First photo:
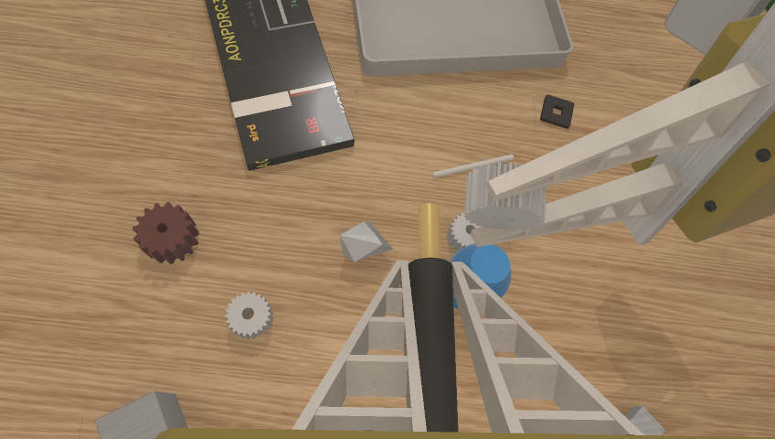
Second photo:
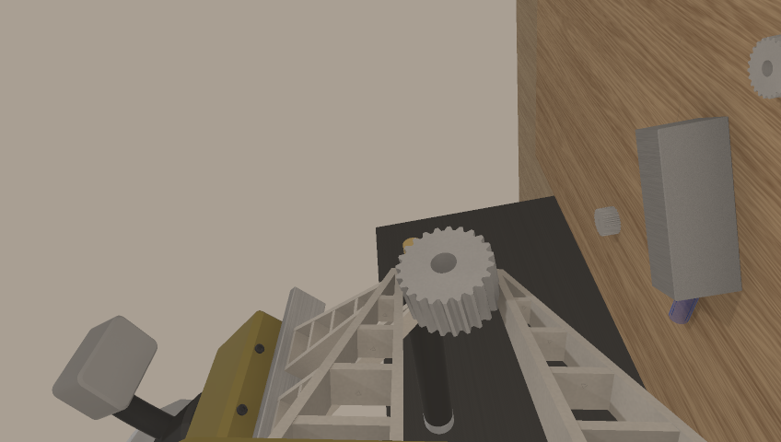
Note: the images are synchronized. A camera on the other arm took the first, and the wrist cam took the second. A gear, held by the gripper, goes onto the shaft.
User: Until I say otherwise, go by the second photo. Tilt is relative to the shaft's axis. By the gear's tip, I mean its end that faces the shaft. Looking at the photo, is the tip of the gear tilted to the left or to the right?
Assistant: To the right.
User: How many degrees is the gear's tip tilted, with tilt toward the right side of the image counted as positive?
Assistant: 7.7°
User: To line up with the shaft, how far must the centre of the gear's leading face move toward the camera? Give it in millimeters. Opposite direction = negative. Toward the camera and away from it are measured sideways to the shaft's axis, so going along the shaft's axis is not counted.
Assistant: -30.3
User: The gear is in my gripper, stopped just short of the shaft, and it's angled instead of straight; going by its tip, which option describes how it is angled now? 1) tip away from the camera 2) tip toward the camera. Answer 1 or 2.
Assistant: 1
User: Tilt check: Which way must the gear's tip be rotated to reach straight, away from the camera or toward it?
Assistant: The tip must be rotated 5.5° toward the camera.
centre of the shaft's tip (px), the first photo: (428, 208)
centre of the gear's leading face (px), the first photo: (503, 219)
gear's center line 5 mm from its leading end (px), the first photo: (504, 206)
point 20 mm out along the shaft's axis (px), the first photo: (427, 158)
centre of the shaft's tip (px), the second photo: (412, 244)
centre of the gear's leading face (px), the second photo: (453, 295)
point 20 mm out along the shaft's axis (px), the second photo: (406, 200)
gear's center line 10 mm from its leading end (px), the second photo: (447, 276)
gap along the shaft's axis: 2.5 mm
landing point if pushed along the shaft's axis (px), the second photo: (454, 301)
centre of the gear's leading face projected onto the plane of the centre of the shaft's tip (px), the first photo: (504, 225)
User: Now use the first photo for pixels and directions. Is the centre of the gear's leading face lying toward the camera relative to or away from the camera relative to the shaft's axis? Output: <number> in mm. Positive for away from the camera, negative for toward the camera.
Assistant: 18.6
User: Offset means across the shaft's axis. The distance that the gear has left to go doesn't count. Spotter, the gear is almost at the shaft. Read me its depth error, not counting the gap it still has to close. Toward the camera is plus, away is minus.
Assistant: -18.6 mm
